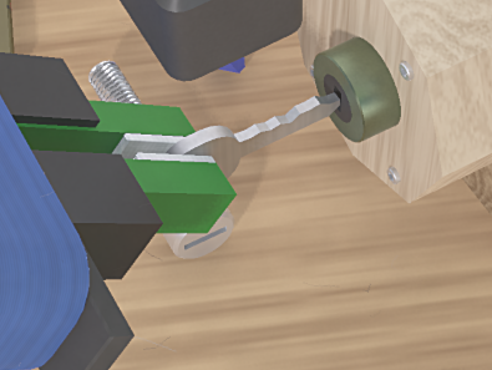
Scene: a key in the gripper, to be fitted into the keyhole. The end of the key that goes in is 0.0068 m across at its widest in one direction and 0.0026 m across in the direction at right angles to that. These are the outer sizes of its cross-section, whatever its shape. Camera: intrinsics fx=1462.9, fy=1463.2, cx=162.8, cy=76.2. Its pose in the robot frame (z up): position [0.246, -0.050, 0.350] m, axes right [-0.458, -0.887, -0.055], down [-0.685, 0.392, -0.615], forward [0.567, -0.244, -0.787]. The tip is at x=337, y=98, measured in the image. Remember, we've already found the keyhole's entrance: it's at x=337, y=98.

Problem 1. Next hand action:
It's lined up and straight, so guide it straight in.
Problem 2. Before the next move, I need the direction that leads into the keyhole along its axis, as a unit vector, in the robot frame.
[0.00, -1.00, 0.00]
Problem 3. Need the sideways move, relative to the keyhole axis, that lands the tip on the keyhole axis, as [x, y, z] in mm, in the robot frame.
[0.1, 0.0, -0.1]
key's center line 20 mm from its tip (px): x=265, y=132
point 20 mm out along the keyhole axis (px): x=265, y=131
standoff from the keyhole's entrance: 0.2 mm
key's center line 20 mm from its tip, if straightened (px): x=264, y=132
